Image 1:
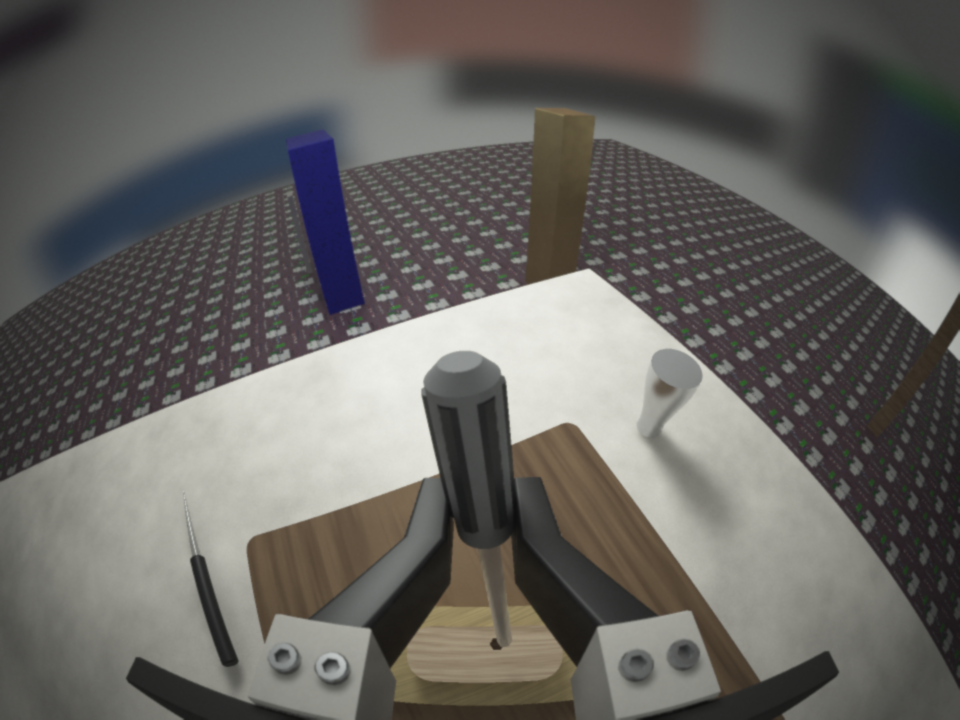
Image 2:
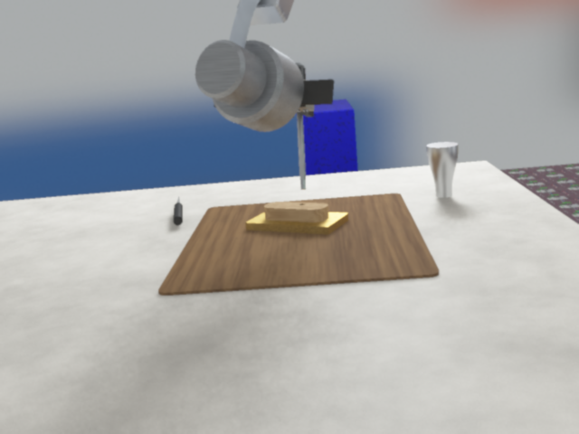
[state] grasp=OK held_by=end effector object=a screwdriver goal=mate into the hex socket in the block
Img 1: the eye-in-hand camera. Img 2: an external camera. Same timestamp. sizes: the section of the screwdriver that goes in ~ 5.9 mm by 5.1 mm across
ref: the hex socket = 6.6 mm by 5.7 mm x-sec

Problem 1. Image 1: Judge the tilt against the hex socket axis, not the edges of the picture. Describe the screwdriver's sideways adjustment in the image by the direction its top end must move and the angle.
Right, 6°

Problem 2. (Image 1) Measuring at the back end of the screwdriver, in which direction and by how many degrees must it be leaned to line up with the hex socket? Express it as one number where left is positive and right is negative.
-6°

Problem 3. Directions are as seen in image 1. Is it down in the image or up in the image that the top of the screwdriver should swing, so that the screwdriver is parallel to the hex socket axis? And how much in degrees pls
Down, 16°
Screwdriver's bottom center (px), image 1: [504, 641]
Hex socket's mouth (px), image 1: [497, 643]
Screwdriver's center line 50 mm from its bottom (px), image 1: [494, 583]
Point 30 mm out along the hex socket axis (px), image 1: [499, 637]
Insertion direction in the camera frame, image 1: [0.01, 0.71, 0.71]
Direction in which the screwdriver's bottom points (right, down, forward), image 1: [0.11, 0.87, 0.48]
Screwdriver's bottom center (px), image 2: [303, 189]
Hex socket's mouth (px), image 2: [302, 204]
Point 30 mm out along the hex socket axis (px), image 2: [299, 174]
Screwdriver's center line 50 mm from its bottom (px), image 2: [300, 139]
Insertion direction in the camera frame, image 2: [0.09, 0.96, 0.26]
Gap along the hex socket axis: 15.1 mm
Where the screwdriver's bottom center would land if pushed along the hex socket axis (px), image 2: [304, 204]
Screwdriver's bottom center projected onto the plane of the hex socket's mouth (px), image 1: [502, 644]

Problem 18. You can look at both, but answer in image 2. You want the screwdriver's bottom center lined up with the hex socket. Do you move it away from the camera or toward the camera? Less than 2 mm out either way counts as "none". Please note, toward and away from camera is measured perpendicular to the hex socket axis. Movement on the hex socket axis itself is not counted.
none

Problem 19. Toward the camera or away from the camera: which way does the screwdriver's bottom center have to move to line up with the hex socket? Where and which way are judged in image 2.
Away
